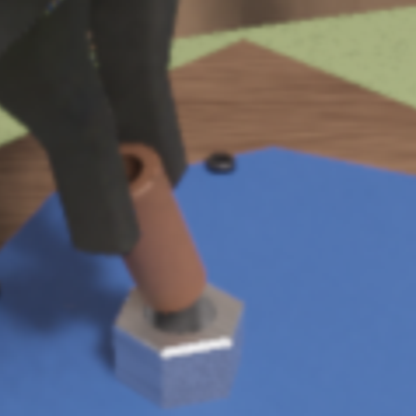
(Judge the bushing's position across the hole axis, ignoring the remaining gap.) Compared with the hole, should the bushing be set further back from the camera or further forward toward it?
Further forward
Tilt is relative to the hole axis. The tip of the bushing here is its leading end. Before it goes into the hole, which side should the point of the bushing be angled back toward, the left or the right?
It should be angled back toward the left.
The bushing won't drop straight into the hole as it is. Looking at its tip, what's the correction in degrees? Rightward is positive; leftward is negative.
-16°
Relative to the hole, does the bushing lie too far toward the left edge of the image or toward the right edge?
It lies too far toward the left edge.
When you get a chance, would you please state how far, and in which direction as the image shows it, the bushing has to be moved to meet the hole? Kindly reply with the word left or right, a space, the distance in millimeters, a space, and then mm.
right 1.2 mm
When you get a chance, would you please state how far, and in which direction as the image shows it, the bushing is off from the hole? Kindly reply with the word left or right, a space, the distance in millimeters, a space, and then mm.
left 1.2 mm
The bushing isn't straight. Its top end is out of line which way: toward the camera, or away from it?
toward
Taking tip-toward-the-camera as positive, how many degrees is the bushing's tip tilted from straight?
-16 degrees
